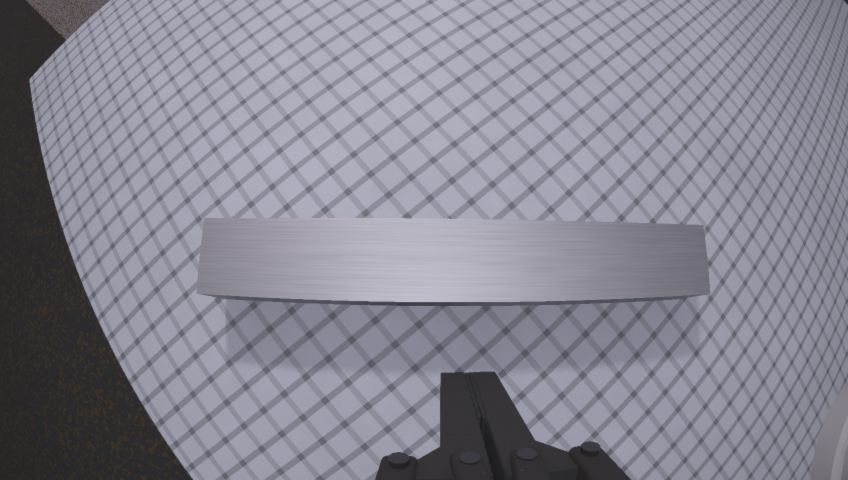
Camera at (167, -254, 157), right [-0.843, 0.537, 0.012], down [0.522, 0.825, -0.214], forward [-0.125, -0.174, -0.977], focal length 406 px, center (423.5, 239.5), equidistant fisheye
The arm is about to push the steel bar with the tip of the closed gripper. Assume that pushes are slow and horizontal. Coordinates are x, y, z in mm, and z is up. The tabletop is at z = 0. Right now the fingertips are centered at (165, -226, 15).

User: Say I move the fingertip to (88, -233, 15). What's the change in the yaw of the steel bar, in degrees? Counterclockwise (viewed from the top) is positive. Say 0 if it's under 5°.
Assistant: 12

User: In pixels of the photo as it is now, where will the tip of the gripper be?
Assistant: (619, 255)

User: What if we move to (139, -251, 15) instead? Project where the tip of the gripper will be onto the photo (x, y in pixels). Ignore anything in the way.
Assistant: (489, 289)
